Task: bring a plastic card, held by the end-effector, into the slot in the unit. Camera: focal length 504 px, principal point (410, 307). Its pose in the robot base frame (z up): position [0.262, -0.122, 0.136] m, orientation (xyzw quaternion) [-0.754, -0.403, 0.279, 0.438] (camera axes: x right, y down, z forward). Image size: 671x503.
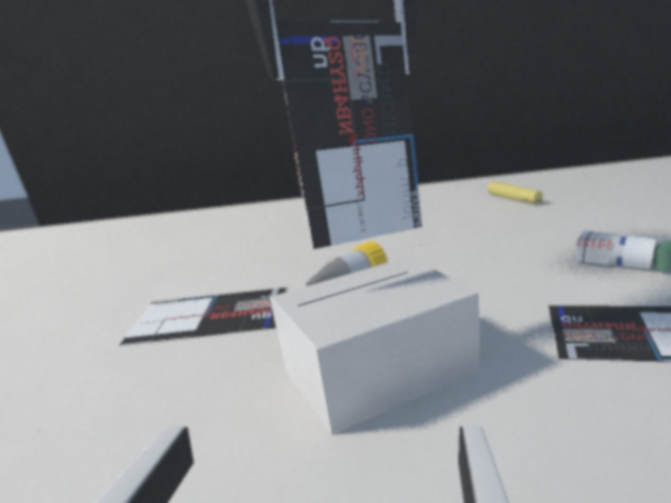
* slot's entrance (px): (356, 288)
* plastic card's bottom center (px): (370, 237)
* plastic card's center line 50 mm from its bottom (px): (353, 118)
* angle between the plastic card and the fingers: 3°
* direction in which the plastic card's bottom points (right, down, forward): [0.11, 0.94, 0.31]
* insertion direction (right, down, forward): [0.07, 0.88, 0.46]
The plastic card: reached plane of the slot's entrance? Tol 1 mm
no
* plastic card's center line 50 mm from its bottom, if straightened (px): (357, 119)
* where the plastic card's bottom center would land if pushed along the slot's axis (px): (374, 279)
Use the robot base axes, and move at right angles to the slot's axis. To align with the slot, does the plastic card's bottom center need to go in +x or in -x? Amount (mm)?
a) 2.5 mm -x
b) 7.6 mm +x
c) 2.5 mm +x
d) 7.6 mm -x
c
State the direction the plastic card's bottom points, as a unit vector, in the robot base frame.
[0.16, -0.05, -0.99]
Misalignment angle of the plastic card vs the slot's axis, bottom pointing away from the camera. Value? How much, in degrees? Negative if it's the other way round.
-10
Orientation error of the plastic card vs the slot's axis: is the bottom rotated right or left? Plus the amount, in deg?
right, 1°
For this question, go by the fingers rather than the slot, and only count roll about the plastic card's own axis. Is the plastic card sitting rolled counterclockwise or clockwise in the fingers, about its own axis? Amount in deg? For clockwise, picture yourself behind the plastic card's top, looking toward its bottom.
clockwise, 2°
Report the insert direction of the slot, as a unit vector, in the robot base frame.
[0.00, 0.00, -1.00]
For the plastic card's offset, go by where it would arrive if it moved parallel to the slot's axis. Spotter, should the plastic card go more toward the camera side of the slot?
Yes
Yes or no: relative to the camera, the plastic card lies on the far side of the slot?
Yes
